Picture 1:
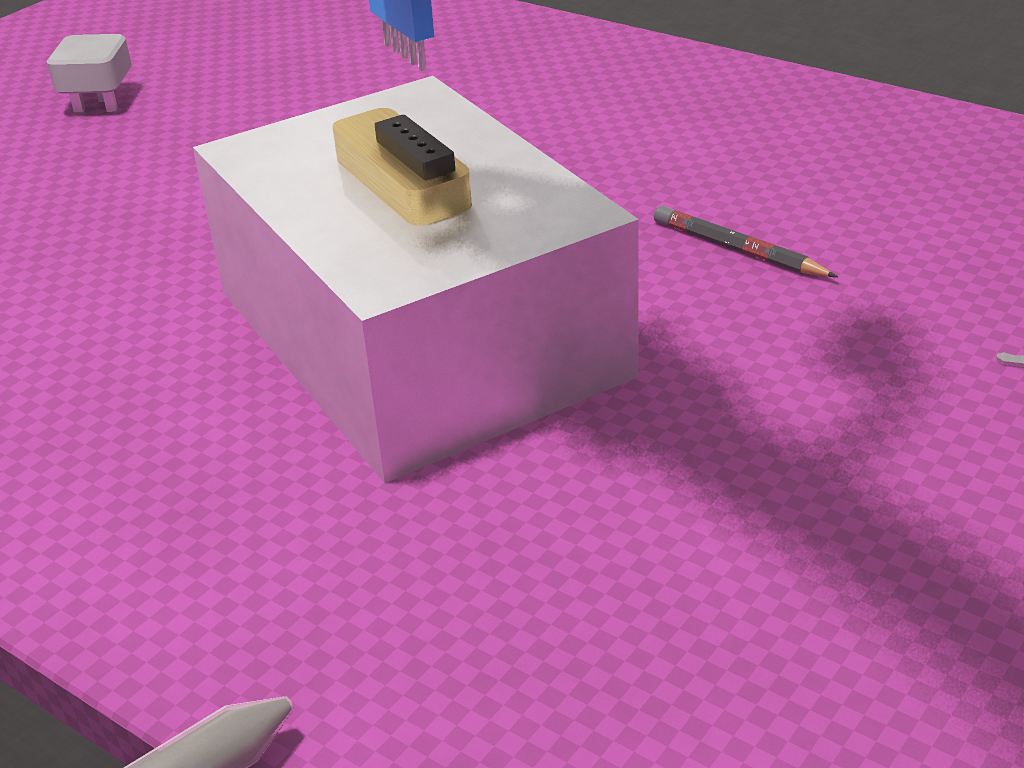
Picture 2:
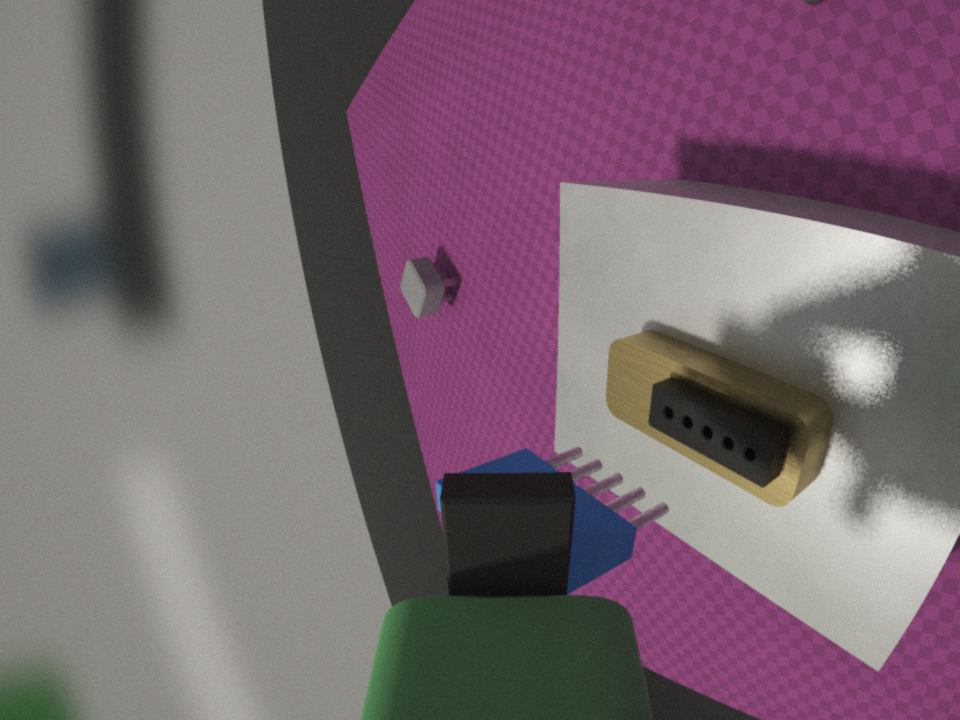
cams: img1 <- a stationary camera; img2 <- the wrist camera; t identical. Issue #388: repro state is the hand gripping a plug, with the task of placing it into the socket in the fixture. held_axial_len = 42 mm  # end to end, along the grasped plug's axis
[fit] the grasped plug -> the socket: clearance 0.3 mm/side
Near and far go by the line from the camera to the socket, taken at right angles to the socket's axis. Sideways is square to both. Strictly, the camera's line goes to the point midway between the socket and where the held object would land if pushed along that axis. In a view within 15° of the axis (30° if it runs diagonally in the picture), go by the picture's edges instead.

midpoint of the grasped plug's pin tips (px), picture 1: [405, 57]
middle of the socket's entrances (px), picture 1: [413, 137]
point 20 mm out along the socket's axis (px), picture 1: [408, 95]
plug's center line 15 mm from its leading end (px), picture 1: [401, 23]
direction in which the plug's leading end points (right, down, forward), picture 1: [0.05, 0.80, 0.60]
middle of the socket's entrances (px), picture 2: [706, 433]
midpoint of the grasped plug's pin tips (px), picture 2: [619, 478]
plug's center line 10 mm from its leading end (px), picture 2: [590, 492]
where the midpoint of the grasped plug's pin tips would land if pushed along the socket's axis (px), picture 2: [707, 433]
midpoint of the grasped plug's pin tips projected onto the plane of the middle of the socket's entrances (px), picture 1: [413, 137]
